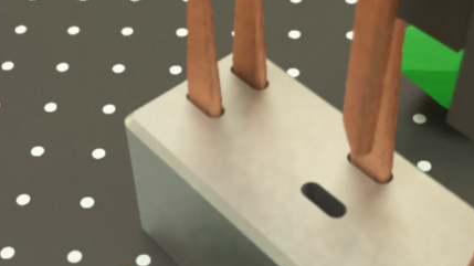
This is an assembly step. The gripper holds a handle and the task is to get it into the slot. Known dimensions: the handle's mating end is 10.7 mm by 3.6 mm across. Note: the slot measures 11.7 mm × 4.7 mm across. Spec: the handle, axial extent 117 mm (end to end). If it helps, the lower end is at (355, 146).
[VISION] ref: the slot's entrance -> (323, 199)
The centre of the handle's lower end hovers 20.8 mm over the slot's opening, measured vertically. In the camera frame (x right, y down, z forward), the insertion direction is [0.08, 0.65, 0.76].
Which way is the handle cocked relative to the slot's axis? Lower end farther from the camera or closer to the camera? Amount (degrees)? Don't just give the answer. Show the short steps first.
If it were straight, the handle would be seen about 43° from end-on
It's seen about 38° from end-on
Its back end leans 43 - 38 = 5° closer to the camera, so its lower end points farther from the camera
Answer: 5° farther

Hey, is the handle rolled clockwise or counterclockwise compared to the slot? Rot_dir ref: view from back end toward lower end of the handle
clockwise

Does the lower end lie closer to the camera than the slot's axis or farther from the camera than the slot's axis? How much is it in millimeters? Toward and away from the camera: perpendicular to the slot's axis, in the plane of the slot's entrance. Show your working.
Lower end at (355, 146), slot at (323, 199)
Gap along the axis ≈ 20.8 mm
Pushed straight in, it lands at (346, 213)
Its miss has a component of 11.5 px closer to the camera
Scale that way ≈ 3.7 px/mm
Offset = 11.5 / 3.7 = 3.1 mm
Answer: 3.1 mm closer
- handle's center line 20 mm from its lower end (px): (366, 73)
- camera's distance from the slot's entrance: 18.1 cm
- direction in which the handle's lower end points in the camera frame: [0.09, 0.58, 0.81]
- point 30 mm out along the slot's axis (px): (333, 96)
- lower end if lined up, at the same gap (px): (330, 131)
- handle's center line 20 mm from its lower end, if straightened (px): (366, 66)
